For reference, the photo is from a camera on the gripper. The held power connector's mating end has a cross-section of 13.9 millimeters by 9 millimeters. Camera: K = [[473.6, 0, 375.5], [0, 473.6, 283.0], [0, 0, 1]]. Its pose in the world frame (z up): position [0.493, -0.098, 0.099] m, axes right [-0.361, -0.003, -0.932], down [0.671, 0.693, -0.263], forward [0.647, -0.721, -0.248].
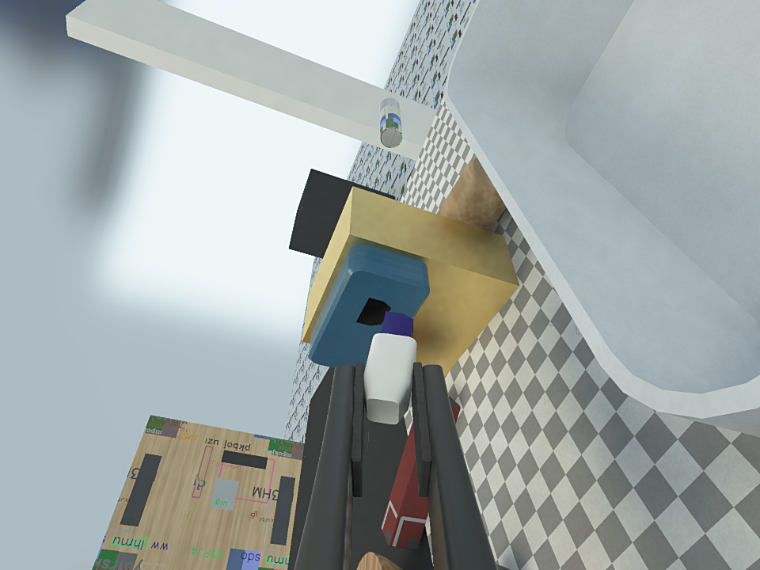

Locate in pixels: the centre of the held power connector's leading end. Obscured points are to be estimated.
[399, 327]
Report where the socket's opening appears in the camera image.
[374, 313]
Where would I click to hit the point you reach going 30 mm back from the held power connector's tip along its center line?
[383, 406]
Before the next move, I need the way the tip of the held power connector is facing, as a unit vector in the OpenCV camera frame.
[0.18, -0.66, 0.73]
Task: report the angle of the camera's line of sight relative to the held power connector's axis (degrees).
48 degrees
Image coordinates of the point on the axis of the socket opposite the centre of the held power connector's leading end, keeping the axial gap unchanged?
[374, 355]
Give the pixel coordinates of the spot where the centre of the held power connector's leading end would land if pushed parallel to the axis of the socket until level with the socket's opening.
[397, 285]
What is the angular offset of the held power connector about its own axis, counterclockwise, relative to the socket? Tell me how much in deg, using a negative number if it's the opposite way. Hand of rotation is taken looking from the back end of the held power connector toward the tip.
22
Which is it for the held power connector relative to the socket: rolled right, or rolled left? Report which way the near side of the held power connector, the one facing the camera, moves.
Left
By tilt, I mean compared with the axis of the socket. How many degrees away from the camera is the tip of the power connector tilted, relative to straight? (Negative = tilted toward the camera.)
2°
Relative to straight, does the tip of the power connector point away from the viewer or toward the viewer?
away
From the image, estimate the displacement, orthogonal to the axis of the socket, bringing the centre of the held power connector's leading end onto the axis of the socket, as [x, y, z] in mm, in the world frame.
[16.8, 0.0, 2.4]
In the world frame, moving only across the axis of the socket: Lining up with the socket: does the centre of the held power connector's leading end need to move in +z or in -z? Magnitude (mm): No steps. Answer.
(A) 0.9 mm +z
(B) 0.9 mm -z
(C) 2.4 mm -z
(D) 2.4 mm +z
D
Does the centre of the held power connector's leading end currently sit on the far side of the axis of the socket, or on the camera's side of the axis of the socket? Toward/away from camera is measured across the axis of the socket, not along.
Camera's side
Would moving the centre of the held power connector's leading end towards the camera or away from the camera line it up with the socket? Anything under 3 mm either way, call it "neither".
Away
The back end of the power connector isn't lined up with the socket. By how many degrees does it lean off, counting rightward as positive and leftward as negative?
-10°
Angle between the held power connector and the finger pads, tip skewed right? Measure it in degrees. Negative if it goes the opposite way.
11
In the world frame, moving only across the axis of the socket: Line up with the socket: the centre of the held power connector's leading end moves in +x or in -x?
+x
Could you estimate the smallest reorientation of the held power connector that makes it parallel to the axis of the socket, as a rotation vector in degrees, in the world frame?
[-10, 0, 2]
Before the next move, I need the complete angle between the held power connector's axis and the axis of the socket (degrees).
10 degrees
